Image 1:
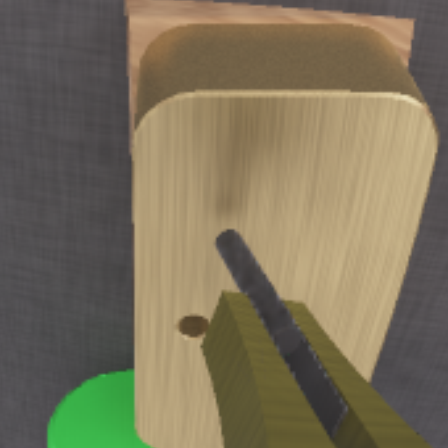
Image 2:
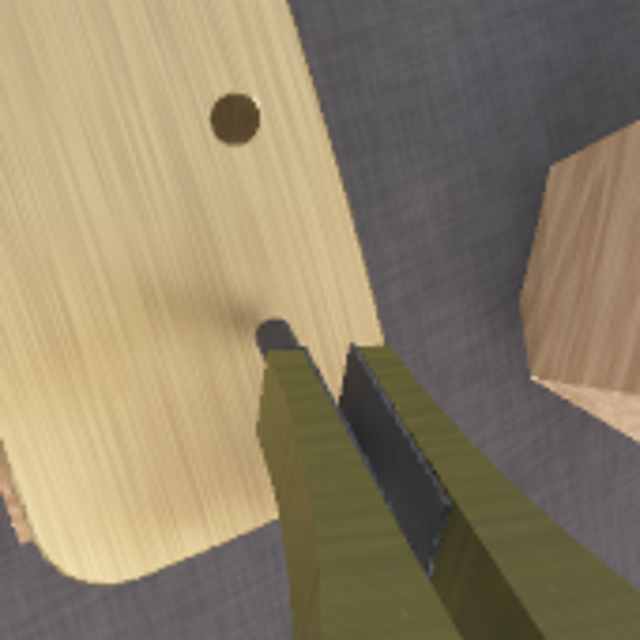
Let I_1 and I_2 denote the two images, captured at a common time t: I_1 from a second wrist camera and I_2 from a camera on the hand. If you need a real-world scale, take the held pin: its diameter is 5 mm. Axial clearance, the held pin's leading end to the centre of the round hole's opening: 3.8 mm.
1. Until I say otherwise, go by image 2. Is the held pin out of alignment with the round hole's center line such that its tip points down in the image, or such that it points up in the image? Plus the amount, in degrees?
Unclear from this view: somewhere between 41.0° up and 12.0° up. A closer look or another angle would help.
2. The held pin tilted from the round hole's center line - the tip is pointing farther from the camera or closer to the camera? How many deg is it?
Hard to tell from this view: probably between 22.0° closer and 8.0° farther. I'd look again from closer, or from another side.
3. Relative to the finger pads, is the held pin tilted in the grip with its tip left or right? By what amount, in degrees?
Unclear from this view: somewhere between 15.0° left and 15.0° right. I'd look again from closer, or from another side.
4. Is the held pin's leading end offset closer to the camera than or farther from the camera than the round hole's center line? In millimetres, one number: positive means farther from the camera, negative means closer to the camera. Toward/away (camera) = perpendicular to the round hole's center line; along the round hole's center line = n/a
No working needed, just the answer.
12
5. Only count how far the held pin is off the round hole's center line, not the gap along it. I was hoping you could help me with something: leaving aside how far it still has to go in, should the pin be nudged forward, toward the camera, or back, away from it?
forward
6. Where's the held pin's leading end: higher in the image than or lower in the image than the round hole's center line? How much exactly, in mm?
Lower, 25 mm
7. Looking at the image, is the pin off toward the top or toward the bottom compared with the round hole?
It's off toward the bottom of the image.
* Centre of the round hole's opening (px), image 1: (193, 327)
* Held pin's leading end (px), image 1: (228, 240)
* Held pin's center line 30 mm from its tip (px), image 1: (281, 331)
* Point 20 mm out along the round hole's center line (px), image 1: (192, 404)
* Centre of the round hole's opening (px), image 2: (237, 118)
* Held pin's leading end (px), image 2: (272, 333)
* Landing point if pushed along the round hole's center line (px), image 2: (261, 327)
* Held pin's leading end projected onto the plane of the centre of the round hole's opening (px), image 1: (227, 227)
